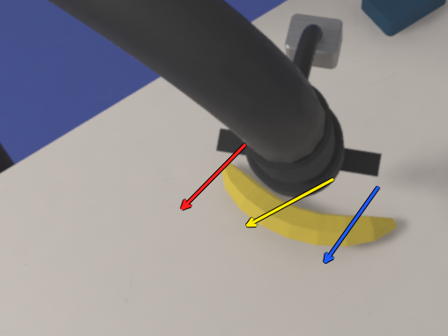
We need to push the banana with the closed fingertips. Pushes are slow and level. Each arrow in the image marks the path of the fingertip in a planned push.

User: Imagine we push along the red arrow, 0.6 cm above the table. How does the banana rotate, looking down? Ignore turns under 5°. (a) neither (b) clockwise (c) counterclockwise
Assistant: c
